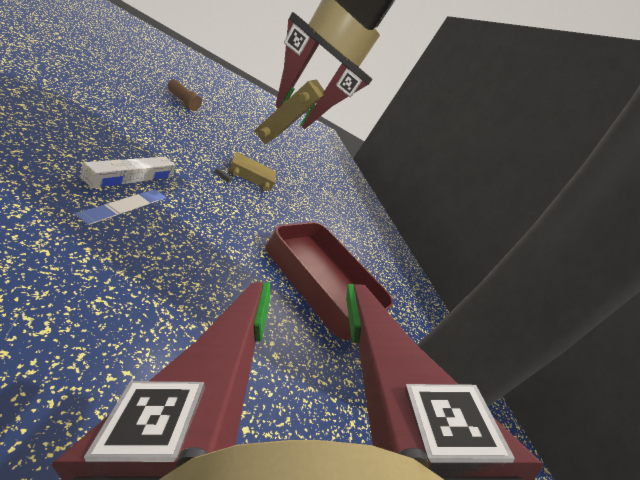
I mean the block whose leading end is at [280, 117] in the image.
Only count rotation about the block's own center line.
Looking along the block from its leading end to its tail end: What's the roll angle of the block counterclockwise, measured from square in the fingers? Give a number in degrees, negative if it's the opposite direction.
-16
